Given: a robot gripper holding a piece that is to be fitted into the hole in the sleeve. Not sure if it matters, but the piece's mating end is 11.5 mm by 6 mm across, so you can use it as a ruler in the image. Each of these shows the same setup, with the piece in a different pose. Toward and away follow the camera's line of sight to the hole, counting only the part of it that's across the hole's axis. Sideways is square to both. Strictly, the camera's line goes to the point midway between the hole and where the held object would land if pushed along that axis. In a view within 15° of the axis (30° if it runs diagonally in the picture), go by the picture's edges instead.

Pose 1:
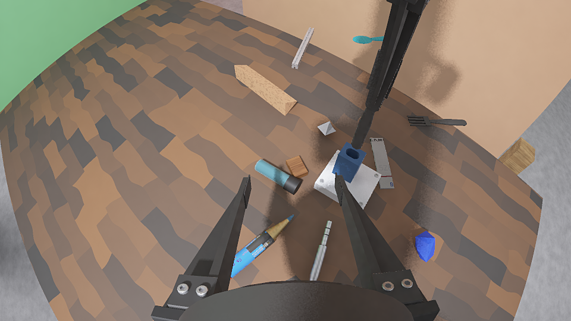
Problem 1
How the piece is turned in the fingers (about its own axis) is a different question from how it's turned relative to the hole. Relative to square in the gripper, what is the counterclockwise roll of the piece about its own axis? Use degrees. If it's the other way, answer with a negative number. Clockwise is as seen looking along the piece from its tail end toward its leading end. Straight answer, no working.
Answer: 0
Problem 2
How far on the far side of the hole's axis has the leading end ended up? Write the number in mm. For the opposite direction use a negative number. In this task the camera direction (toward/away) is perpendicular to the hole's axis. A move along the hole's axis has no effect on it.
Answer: 0.0
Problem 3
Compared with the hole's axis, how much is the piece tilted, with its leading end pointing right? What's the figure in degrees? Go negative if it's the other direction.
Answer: 0
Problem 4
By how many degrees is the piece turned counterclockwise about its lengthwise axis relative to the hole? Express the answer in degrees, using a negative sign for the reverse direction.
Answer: 0
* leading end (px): (355, 147)
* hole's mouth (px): (352, 153)

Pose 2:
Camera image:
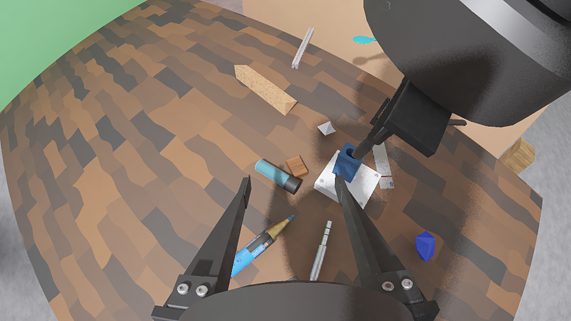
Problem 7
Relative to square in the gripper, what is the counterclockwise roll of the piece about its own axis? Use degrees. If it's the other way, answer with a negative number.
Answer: 0
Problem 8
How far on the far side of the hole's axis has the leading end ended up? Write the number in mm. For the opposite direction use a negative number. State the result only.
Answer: -8.6
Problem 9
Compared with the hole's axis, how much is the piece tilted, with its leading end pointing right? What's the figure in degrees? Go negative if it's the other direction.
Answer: -6
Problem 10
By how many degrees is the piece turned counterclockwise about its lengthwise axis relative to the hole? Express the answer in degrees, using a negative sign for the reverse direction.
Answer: -1
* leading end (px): (355, 157)
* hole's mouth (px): (352, 153)

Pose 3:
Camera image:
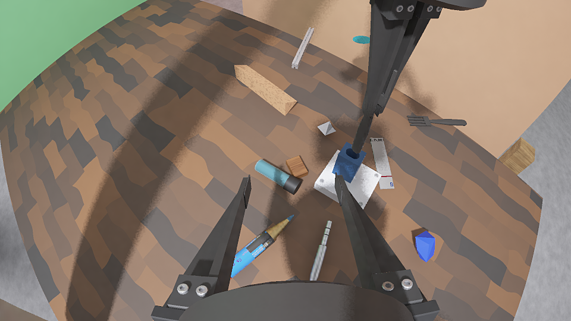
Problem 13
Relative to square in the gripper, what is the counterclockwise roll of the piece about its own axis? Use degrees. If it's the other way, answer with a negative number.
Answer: 20
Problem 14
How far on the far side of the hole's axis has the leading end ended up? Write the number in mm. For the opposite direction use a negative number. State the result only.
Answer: 1.5
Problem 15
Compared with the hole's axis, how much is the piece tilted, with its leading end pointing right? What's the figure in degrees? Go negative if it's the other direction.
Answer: 1
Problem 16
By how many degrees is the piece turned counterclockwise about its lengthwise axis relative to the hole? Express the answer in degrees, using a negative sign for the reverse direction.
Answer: -17
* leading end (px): (355, 150)
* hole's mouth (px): (352, 153)
